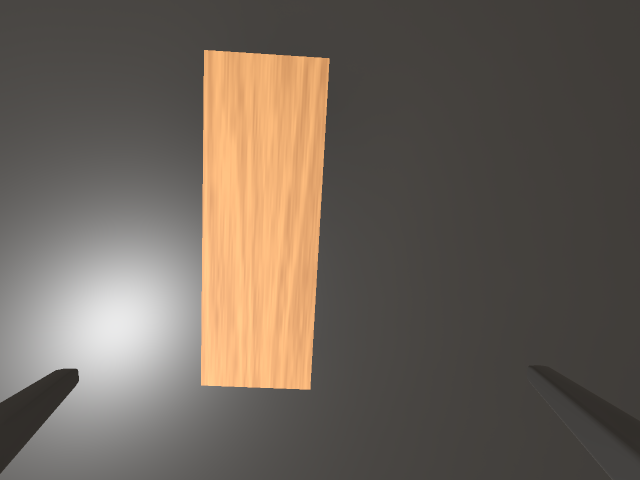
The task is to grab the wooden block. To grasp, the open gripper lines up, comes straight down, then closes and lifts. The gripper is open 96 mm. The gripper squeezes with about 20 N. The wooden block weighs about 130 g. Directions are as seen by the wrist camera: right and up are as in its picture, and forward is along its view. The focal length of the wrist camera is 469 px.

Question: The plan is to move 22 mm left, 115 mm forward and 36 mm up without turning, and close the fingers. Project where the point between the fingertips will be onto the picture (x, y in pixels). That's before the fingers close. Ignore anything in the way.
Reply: (265, 223)

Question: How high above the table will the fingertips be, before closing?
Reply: 9 mm

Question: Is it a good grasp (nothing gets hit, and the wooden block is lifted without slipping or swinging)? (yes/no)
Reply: yes

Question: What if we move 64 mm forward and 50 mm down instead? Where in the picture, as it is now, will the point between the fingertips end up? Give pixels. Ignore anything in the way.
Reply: (311, 465)

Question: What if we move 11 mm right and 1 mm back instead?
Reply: (356, 374)

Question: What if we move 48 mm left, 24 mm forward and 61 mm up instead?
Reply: (125, 116)

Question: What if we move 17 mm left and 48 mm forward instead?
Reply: (256, 330)
